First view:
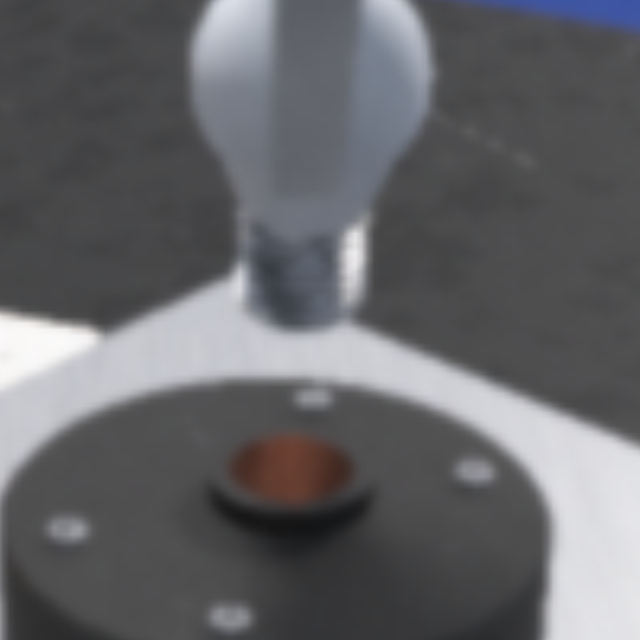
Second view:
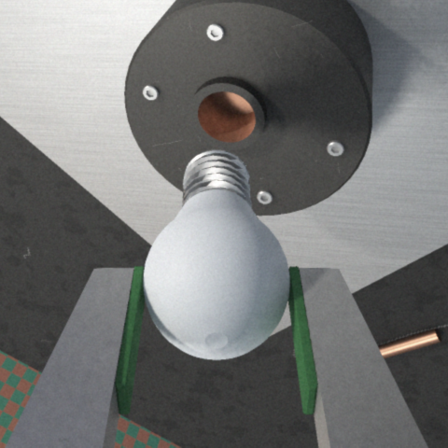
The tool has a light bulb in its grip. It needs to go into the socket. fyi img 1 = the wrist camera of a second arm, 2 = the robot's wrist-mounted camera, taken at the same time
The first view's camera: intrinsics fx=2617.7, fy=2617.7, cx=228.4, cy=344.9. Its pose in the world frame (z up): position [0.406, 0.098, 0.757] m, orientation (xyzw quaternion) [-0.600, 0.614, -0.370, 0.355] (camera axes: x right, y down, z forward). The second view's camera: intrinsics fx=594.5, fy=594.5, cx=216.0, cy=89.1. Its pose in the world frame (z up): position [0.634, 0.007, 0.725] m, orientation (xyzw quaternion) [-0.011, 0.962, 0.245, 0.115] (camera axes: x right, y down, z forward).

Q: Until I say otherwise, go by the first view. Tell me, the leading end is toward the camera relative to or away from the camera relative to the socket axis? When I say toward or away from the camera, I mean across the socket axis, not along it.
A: toward

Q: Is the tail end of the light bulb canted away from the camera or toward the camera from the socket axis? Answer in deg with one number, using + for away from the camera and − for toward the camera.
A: -13

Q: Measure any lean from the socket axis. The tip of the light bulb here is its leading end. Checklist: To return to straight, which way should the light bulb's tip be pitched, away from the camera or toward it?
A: The tip should be pitched 13° toward the camera.

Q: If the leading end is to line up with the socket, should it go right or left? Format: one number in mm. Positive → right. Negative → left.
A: -0.5

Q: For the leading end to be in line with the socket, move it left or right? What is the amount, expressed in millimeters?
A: left, 0.5 mm
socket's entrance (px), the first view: [291, 468]
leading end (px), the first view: [299, 295]
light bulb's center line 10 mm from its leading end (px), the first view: [303, 224]
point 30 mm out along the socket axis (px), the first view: [296, 233]
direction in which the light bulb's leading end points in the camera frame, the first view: [-0.02, 0.75, 0.66]
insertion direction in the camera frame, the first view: [-0.01, 0.88, 0.47]
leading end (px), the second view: [216, 175]
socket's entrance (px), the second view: [226, 117]
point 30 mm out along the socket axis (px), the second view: [195, 192]
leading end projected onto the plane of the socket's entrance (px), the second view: [238, 117]
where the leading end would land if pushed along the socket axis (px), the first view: [295, 482]
